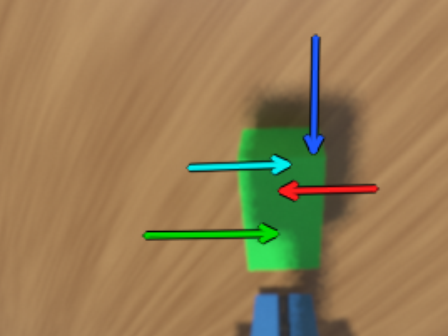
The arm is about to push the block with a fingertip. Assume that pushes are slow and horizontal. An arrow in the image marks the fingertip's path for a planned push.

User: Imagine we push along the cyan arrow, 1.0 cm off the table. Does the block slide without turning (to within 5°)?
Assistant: No.
